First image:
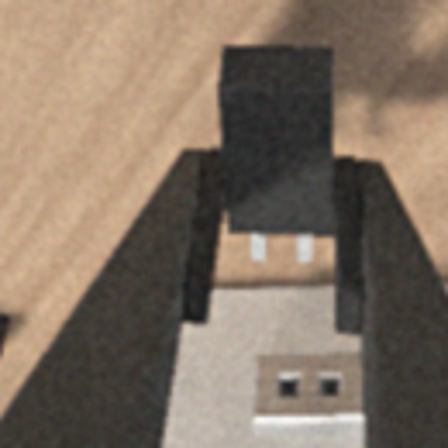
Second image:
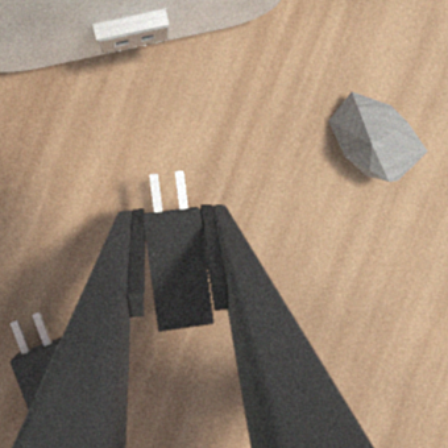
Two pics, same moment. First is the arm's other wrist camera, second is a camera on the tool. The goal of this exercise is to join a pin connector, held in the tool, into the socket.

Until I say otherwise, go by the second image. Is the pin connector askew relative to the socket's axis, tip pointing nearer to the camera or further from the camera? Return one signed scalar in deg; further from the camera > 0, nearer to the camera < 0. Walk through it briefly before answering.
If it were straight, the pin connector would be seen about 87° from end-on
It's seen about 88° from end-on
Its tail end leans 88 - 87 = 1° further from the camera, so its tip points nearer to the camera
=> -1
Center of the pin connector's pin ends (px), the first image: (282, 254)
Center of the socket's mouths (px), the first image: (309, 385)
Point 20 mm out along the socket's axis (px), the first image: (289, 292)
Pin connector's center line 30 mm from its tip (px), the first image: (276, 71)
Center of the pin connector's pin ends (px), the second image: (166, 173)
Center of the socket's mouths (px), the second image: (134, 40)
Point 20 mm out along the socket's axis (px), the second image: (159, 142)
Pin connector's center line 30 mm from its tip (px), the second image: (185, 320)
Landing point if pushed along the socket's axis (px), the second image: (135, 41)
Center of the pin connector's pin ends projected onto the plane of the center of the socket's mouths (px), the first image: (309, 379)
